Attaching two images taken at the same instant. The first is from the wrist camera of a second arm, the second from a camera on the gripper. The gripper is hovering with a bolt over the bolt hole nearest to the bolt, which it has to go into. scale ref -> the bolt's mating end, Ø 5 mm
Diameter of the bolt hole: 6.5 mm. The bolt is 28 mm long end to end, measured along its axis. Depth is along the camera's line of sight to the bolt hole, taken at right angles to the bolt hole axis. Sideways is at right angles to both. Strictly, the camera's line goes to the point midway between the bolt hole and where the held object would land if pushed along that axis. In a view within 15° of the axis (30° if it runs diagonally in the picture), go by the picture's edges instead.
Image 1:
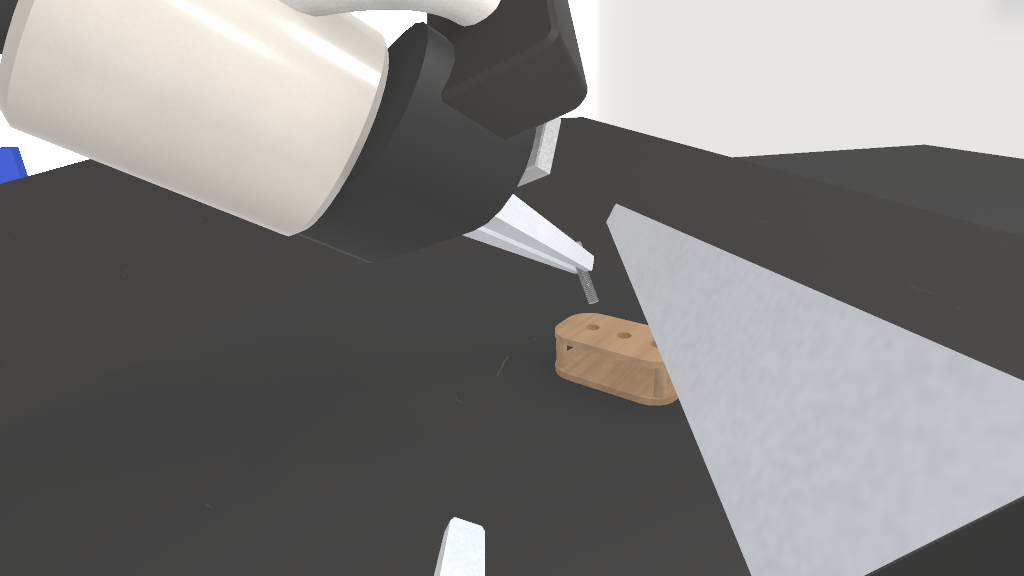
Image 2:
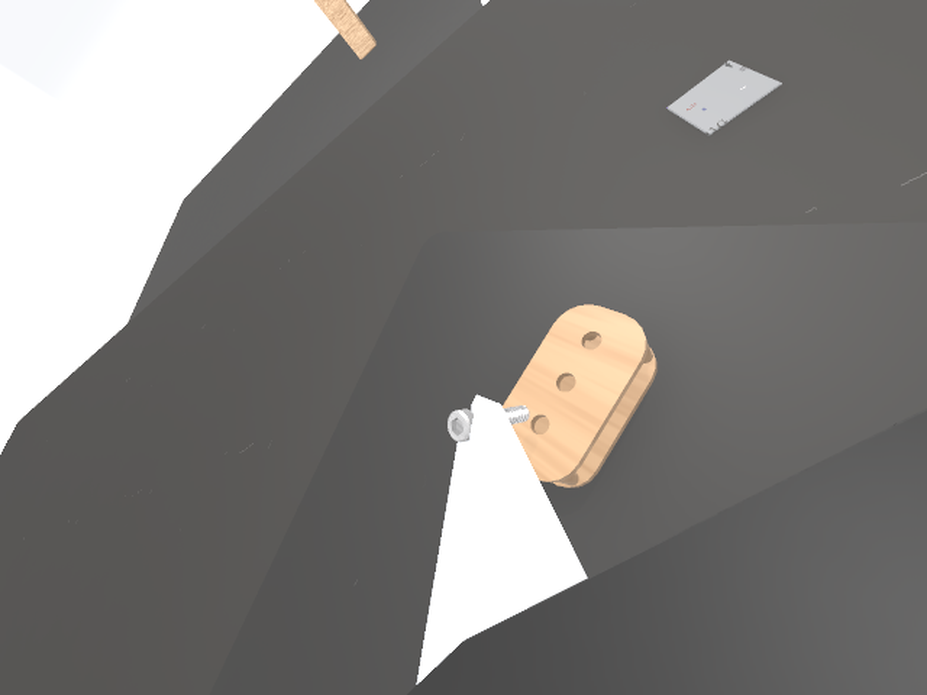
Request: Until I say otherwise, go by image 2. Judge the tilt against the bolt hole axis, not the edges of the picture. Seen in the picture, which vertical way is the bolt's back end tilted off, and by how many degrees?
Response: Down, 21.9°
